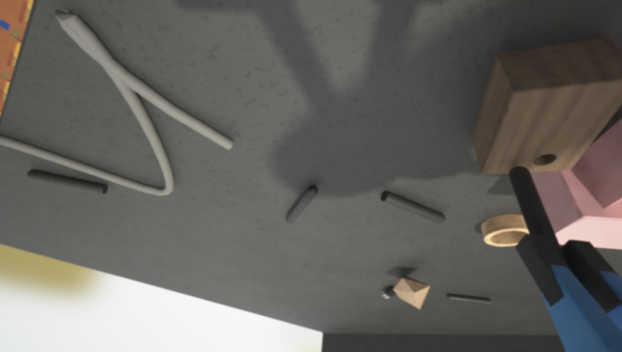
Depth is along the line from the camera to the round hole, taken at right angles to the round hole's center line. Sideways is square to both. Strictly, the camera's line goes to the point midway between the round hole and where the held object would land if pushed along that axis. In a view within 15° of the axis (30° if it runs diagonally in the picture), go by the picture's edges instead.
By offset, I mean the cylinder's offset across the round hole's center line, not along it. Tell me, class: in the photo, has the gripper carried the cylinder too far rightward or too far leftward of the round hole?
It has carried it too far leftward.
